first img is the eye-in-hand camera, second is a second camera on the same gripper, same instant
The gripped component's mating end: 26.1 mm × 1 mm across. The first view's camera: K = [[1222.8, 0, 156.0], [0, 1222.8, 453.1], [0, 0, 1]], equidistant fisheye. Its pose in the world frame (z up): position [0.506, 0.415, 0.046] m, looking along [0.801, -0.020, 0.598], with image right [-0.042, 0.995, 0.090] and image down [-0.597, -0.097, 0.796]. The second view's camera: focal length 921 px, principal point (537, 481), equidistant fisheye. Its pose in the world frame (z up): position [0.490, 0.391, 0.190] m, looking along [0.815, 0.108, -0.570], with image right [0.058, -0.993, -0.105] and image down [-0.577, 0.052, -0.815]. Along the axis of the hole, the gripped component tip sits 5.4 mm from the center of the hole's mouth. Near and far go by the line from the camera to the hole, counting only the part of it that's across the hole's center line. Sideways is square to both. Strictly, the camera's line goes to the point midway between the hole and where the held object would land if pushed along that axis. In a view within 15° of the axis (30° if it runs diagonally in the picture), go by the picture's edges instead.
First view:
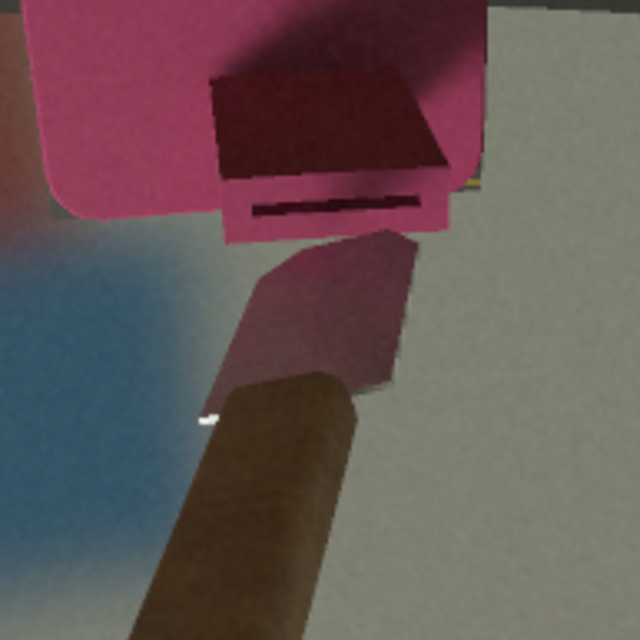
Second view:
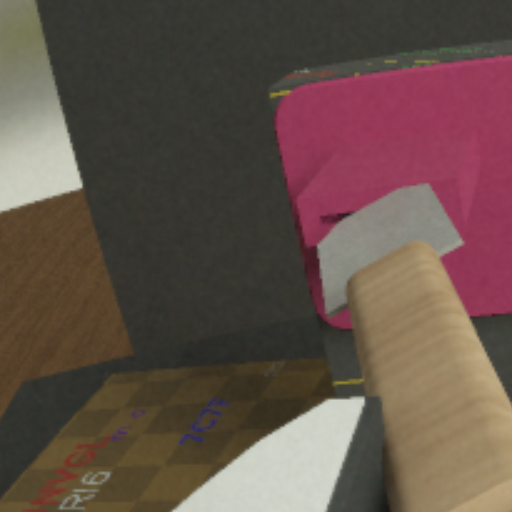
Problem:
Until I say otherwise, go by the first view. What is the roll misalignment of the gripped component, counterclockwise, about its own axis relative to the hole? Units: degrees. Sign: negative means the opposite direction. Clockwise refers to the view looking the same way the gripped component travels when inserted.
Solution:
18.2
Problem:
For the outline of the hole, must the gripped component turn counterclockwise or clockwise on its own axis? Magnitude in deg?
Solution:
Clockwise, 18.2 deg
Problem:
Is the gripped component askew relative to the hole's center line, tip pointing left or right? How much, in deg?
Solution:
Right, 15.1 deg
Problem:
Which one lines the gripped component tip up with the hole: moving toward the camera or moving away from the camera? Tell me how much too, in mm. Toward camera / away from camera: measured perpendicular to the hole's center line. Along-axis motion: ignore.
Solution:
Toward, 3.6 mm
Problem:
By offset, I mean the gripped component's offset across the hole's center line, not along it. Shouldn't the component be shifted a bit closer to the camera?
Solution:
Yes
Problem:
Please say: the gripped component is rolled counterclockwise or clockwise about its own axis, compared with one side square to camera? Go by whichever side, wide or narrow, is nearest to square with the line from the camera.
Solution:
Counterclockwise
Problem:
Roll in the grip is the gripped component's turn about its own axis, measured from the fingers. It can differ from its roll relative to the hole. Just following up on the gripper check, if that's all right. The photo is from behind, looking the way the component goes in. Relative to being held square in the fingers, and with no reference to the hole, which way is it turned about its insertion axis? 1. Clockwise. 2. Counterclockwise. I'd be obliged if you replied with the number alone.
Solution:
2
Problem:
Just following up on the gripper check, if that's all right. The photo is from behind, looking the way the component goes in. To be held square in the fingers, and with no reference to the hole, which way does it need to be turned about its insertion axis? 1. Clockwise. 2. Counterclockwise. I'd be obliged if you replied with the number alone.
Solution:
1
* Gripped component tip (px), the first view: (345, 240)
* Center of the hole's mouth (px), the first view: (337, 205)
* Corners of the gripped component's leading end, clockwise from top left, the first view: (302, 248), (387, 229), (388, 231), (303, 251)
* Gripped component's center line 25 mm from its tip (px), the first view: (319, 320)
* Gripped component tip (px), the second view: (370, 205)
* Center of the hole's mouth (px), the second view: (379, 212)
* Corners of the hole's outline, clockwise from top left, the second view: (319, 216), (439, 200), (441, 210), (321, 225)
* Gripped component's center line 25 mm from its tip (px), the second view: (382, 241)
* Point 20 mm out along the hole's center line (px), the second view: (362, 244)
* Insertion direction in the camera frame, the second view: [0.02, -0.57, 0.82]
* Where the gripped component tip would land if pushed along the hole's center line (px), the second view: (374, 197)
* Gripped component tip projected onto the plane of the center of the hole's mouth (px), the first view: (340, 225)
